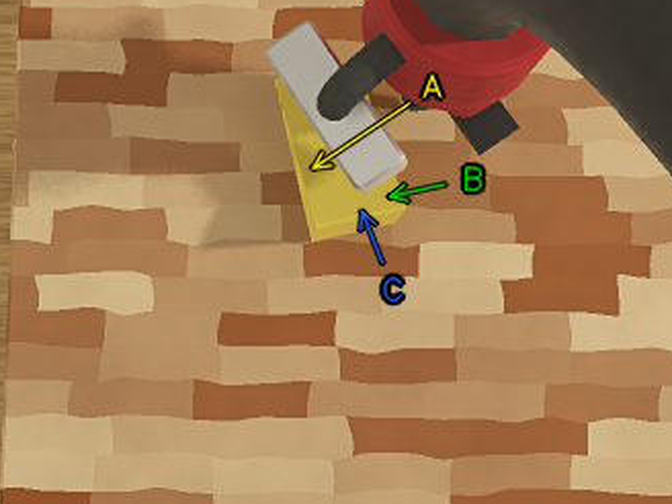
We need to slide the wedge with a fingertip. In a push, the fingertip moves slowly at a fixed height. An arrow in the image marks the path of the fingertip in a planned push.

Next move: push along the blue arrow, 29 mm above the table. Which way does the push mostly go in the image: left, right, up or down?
up

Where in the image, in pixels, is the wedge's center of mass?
(342, 169)

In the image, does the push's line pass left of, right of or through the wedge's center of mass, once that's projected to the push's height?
Through it

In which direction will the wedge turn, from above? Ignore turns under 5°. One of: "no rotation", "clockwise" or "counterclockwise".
no rotation
